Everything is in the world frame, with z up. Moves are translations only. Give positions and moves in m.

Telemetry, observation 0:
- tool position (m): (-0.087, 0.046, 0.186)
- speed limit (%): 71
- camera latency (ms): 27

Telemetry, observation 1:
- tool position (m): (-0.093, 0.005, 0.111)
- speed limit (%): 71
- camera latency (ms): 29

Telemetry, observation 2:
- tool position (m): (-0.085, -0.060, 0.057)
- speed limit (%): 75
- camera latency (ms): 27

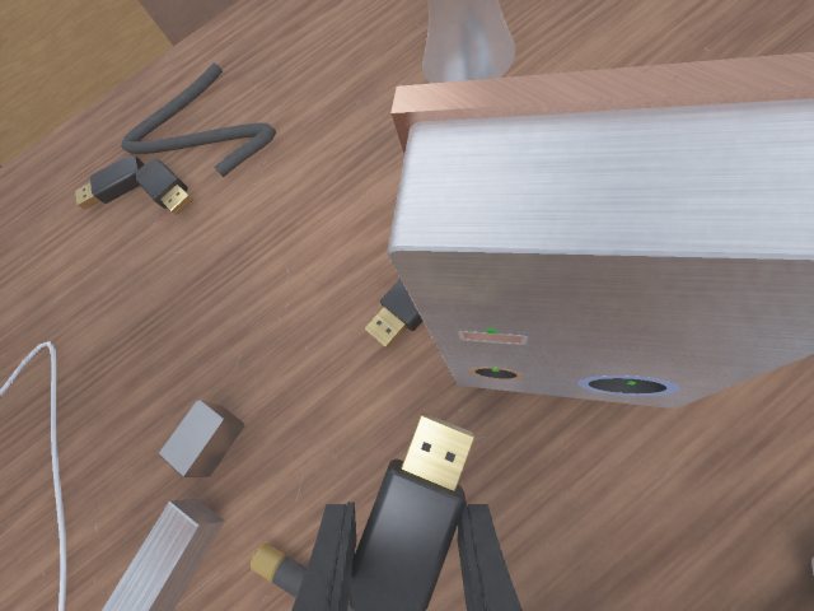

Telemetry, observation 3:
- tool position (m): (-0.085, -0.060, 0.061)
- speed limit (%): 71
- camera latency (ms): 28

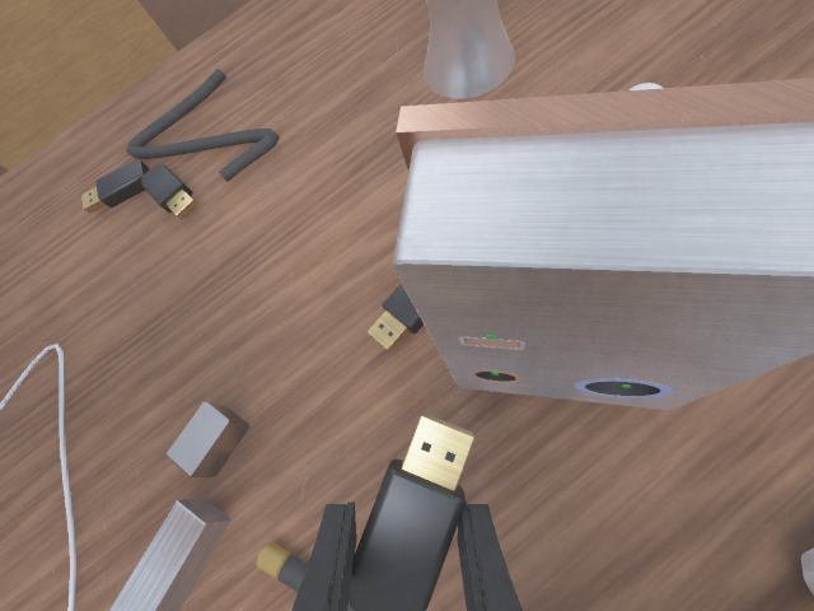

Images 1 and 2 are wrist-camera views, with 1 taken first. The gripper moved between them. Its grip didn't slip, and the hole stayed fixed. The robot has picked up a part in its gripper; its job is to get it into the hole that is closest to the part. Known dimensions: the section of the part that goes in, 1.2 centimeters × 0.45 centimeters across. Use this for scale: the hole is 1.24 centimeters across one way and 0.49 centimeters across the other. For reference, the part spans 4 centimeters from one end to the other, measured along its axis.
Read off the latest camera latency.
28 ms
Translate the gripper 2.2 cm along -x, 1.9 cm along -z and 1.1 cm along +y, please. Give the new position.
(-0.107, -0.049, 0.042)
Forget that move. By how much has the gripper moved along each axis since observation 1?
(0.008, -0.065, -0.050)
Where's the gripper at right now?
(-0.085, -0.060, 0.061)
